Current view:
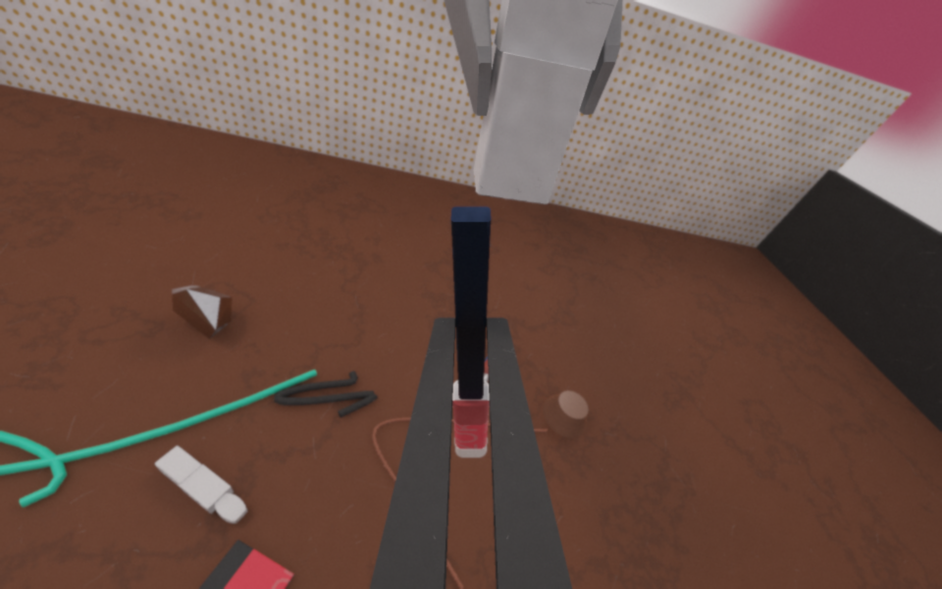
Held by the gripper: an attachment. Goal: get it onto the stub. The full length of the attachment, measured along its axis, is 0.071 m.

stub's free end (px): [470, 214]
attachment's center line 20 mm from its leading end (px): [534, 86]
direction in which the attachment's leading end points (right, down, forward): [-0.17, 0.75, 0.63]
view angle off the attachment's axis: 68°
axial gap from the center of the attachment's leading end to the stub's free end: 4.2 mm
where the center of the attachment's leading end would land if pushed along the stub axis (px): [507, 203]

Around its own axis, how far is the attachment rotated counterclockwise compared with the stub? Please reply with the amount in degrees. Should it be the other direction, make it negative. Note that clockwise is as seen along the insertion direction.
+2

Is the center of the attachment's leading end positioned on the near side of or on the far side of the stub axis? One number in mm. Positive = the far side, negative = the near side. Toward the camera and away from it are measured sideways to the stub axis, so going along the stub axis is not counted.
+4.9

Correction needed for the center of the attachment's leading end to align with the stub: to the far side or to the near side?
near side

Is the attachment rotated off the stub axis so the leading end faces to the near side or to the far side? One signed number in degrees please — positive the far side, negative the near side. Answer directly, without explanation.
-4

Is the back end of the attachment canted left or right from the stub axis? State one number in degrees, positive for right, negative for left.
+10

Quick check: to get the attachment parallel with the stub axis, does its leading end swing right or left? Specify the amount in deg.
right, 10°
